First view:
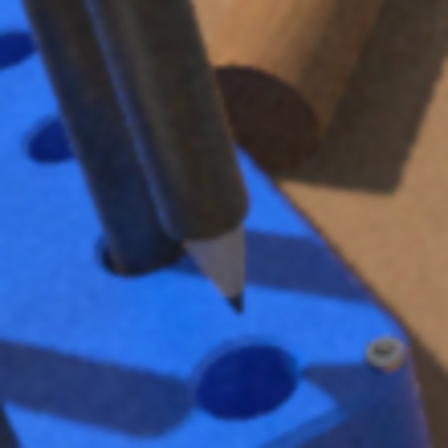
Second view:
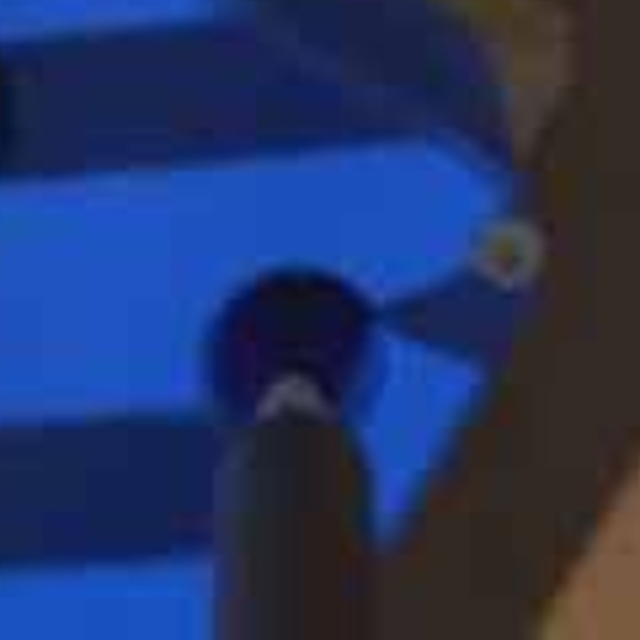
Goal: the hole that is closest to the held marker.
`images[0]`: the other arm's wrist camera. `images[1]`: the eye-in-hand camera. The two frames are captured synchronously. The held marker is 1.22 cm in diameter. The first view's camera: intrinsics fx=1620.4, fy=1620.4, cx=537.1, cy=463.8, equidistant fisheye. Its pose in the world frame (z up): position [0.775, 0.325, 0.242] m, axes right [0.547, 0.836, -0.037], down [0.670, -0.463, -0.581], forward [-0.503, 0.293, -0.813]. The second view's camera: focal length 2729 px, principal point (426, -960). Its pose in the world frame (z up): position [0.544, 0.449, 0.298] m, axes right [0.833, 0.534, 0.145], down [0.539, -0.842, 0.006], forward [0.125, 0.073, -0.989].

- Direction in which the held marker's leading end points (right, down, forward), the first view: [0.10, 0.63, 0.77]
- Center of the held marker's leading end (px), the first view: (239, 312)
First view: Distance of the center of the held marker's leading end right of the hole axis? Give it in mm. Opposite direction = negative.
1.9
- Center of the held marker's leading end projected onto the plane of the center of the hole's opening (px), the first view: (254, 359)
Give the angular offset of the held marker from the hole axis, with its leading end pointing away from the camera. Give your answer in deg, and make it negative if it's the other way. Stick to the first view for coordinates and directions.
3
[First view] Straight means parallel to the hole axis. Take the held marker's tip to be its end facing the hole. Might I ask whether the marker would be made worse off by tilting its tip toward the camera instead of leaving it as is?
No
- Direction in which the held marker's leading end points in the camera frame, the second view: [-0.06, 0.02, 1.00]
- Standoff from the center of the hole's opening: 9.5 mm
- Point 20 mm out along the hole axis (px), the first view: (212, 273)
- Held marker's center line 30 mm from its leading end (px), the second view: (297, 563)
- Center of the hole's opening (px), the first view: (246, 376)
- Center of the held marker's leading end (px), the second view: (291, 371)
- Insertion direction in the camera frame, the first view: [0.11, 0.66, 0.74]
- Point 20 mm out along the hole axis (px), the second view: (298, 472)
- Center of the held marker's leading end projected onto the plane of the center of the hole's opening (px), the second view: (292, 325)
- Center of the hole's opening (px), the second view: (300, 366)
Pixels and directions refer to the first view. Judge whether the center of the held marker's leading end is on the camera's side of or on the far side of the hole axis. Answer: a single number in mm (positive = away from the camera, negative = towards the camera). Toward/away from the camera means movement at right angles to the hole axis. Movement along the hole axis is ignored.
3.0
